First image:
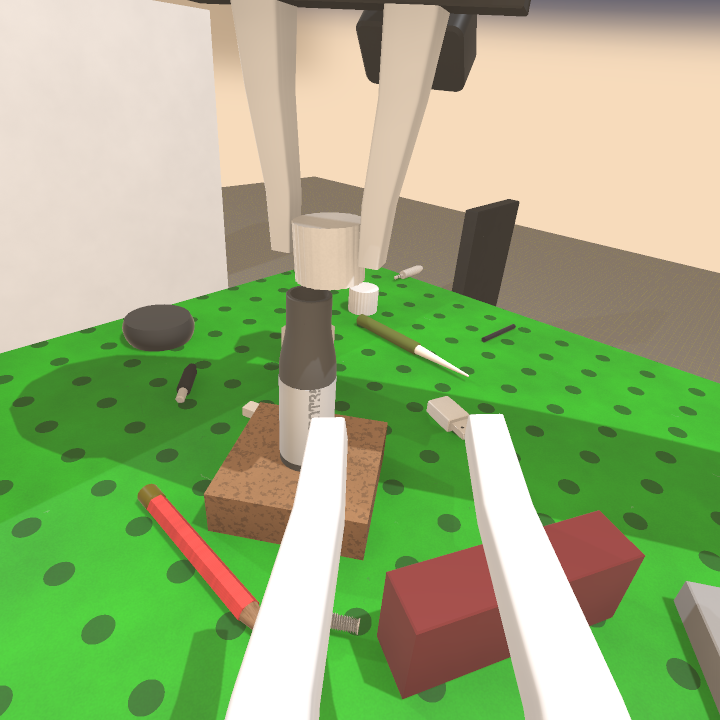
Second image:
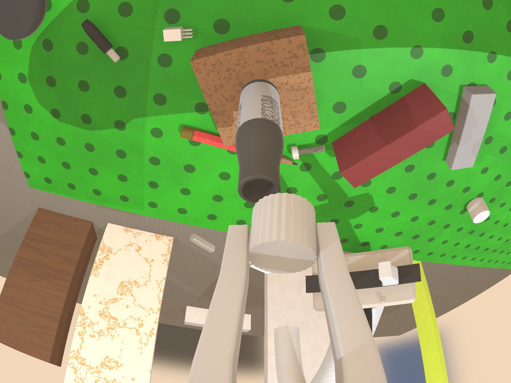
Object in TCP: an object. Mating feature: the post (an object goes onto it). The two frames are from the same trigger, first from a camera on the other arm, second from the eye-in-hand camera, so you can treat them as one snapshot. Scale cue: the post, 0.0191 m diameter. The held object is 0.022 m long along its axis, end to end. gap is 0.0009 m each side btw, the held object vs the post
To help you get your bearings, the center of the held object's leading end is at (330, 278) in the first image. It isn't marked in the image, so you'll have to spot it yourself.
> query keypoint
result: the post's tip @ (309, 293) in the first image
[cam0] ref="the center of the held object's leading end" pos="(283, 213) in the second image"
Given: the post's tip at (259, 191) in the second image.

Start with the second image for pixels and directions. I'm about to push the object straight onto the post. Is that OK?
No. Tilt the object's tail end 4° to the right, pivoting on its leading end. Shift the object 10.5 mm to the left and 3.8 mm nearer to the camera. Then push it straight on.
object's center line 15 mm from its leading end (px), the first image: (329, 239)
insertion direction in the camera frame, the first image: [-0.07, 0.87, 0.50]
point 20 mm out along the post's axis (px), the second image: (258, 228)
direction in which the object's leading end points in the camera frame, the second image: [0.09, -0.74, 0.66]
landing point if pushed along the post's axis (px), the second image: (282, 196)
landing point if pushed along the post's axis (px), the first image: (329, 301)
